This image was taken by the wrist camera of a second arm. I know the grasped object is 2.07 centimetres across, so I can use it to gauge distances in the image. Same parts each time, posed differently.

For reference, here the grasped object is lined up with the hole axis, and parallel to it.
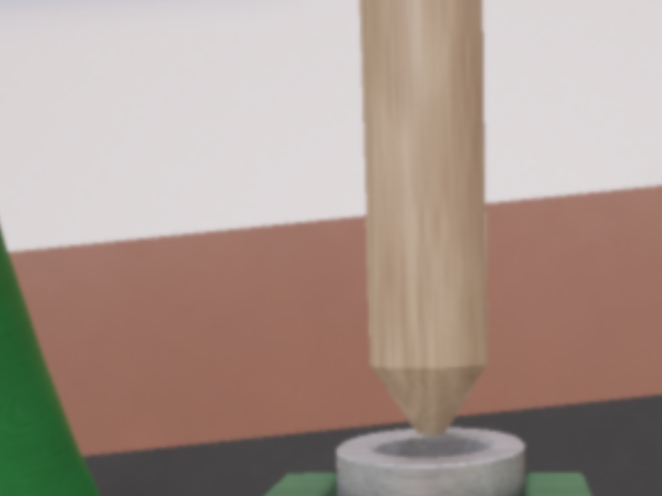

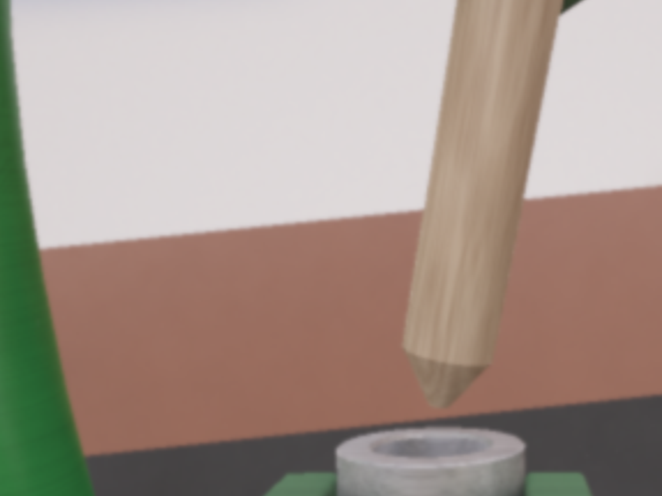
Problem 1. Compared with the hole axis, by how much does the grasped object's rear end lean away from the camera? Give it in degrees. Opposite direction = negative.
-9
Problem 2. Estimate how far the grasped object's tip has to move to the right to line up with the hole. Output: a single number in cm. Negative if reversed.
-0.17
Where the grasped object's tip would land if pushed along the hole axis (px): [439, 416]
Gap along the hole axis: 0.28 cm

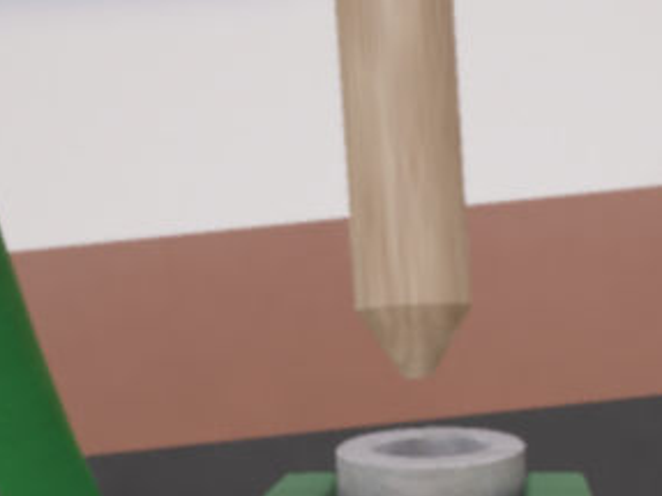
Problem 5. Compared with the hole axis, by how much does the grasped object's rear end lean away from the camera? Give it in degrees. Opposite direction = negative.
2
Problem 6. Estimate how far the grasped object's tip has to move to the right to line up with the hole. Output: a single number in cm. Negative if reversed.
0.20
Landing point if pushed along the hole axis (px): [420, 441]
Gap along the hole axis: 1.19 cm

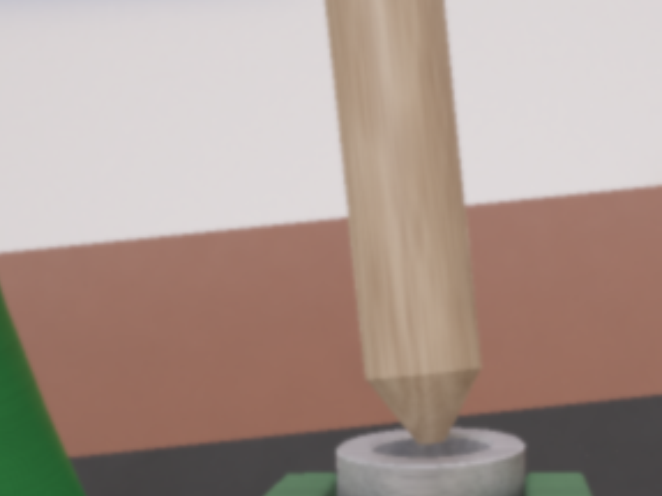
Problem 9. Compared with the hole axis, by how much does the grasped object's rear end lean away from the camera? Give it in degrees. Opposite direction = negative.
3
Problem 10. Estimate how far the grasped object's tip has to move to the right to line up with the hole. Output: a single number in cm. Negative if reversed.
0.00
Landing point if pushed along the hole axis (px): [431, 443]
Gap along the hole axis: 0.04 cm

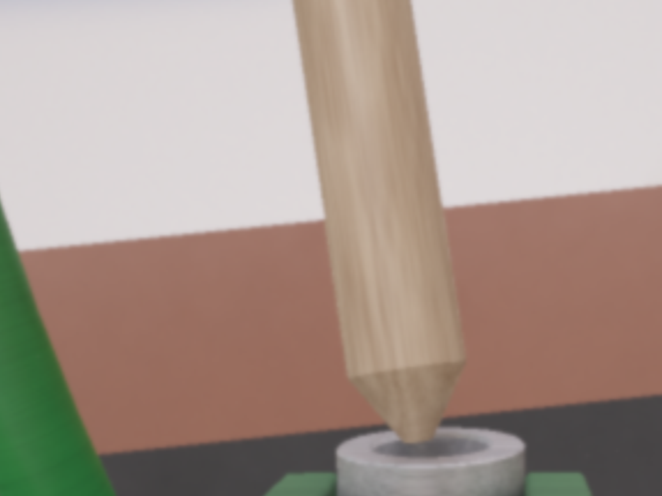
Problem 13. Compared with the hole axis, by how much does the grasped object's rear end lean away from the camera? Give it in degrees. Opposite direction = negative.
7
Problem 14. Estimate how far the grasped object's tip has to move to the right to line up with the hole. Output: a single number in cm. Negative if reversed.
0.23
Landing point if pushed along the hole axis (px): [418, 447]
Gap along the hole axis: 0.11 cm

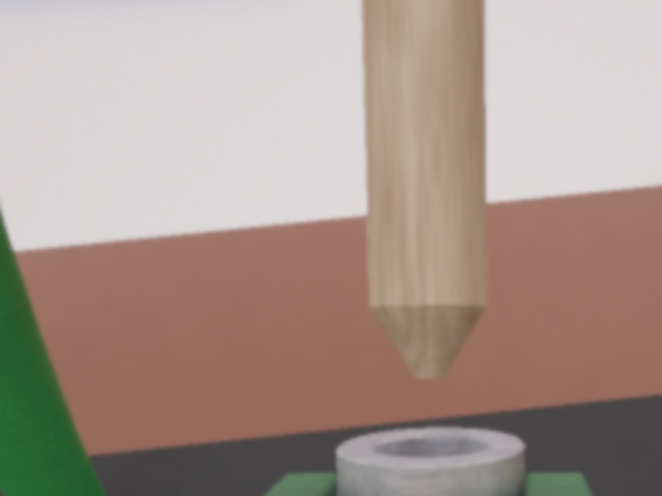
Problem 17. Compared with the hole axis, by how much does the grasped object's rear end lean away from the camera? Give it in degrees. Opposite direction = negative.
0
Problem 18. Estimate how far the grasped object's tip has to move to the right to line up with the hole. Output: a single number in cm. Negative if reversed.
0.00
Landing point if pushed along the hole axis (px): [431, 443]
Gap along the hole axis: 1.20 cm

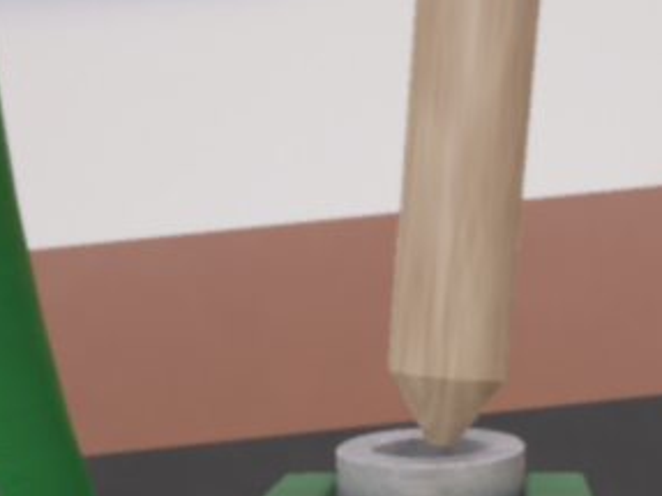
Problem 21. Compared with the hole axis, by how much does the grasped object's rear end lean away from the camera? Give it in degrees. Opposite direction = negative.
0
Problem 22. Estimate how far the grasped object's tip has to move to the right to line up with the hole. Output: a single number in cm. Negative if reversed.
-0.18
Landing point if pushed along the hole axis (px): [441, 445]
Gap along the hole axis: 0.04 cm

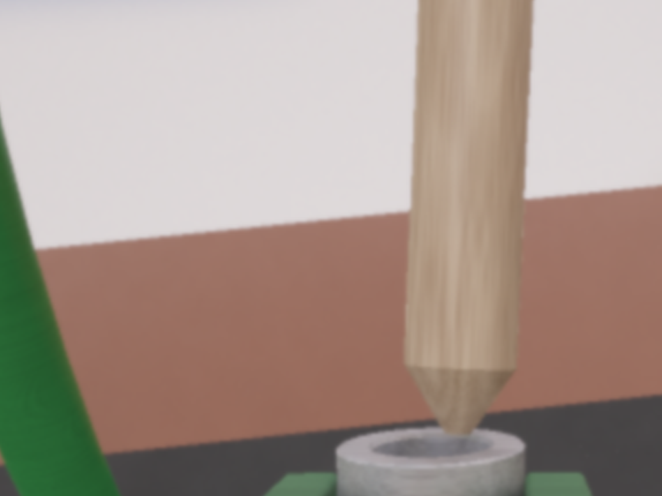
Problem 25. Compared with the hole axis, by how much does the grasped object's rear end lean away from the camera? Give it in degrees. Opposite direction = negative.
2
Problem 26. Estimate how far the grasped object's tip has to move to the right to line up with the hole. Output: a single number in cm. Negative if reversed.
-0.49
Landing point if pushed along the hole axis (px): [457, 439]
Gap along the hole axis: 0.11 cm
